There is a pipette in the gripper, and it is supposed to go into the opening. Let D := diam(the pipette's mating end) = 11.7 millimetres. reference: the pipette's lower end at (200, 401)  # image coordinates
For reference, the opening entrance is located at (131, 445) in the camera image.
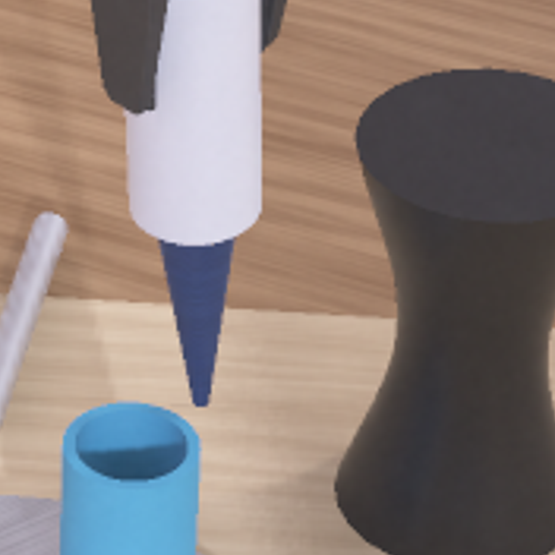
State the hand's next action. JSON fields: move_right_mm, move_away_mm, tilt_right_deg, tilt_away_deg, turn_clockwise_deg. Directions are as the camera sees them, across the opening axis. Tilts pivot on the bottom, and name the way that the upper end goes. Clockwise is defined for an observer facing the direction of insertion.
{"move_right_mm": -9.4, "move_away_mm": -10.2, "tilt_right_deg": 3, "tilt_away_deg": 4, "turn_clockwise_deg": 0}
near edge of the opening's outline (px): (129, 481)
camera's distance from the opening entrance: 55.8 cm
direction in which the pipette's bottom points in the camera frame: [0.15, 0.76, 0.63]
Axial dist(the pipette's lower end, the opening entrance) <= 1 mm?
yes
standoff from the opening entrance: 0.2 mm
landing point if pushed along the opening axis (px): (200, 402)
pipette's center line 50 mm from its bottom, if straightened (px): (215, 112)
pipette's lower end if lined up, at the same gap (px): (131, 443)
